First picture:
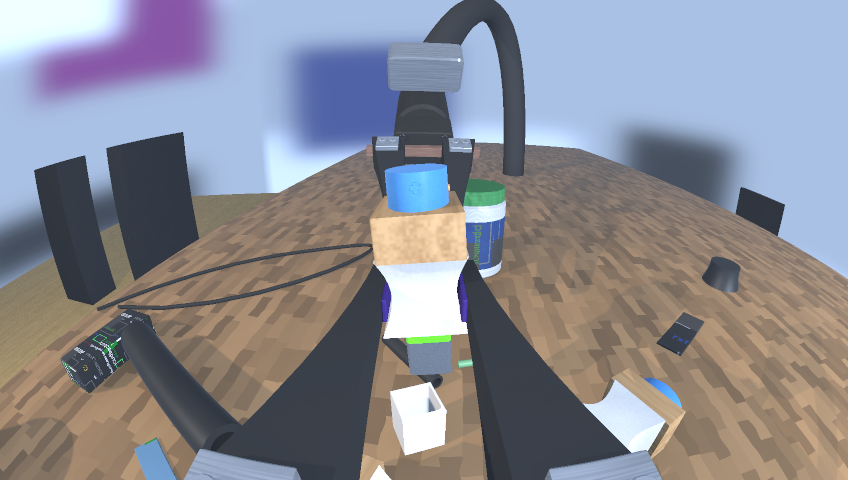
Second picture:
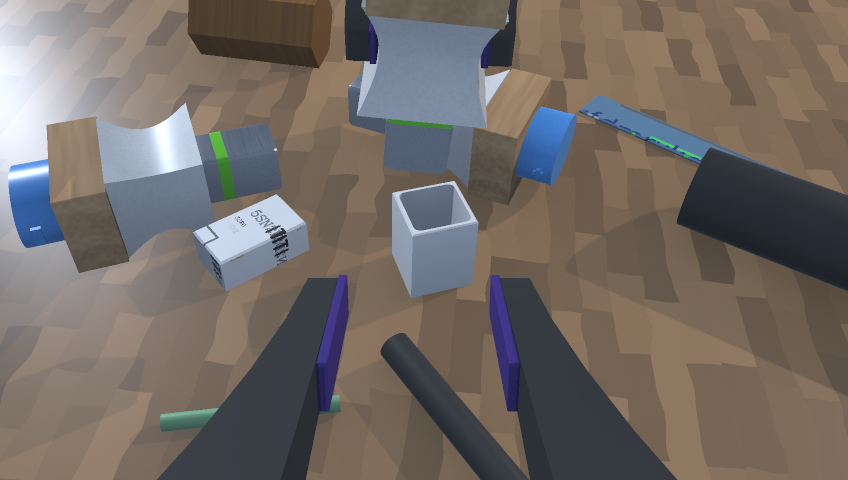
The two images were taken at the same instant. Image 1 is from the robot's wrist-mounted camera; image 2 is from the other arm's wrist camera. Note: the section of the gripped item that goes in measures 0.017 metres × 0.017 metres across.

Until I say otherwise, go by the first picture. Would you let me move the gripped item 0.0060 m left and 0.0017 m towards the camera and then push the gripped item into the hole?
No. Tilt the gripped item's top 4 deg right and 4 deg towards the camera, pivoting on its bottom. Turn it 20 deg counterclockwise, as seen from its top. Then make that move, and slide it straight in.
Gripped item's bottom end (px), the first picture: [431, 362]
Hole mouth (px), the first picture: [417, 400]
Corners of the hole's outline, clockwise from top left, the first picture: [393, 392], [428, 383], [442, 408], [404, 418]
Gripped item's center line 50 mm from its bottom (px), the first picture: [422, 248]
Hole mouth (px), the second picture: [434, 206]
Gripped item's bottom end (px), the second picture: [415, 151]
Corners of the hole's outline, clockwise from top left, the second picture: [397, 193], [452, 183], [473, 220], [415, 231]
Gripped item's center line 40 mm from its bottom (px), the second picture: [431, 20]
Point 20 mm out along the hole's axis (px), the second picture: [437, 151]
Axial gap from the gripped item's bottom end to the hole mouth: 0.0211 m
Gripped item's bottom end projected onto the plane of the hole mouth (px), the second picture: [413, 209]
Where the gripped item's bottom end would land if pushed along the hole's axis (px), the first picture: [430, 397]
